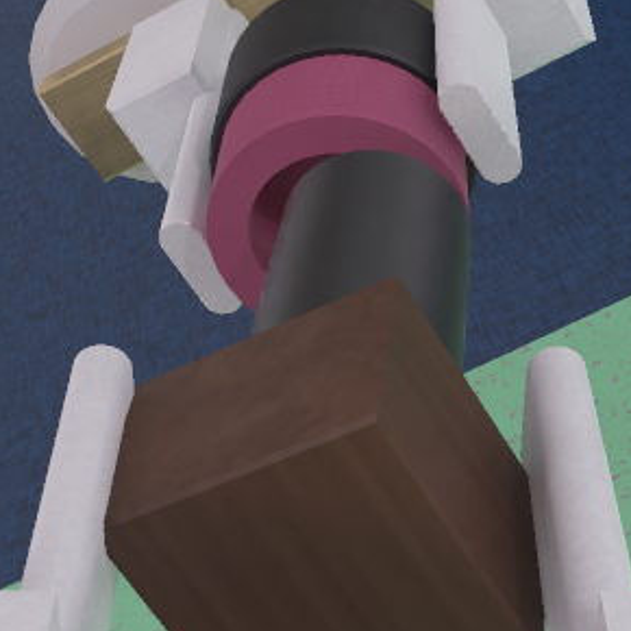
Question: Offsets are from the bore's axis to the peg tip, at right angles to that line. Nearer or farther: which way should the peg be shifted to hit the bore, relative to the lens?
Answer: Farther
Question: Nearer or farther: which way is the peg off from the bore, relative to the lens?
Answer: Nearer
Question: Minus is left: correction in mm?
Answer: -4.6 mm
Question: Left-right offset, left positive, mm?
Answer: -4.6 mm
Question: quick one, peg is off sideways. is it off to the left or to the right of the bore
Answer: to the right
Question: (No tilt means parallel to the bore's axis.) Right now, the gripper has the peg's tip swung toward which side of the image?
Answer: Right
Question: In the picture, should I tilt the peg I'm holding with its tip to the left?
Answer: Yes
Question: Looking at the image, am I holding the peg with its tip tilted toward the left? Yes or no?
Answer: No
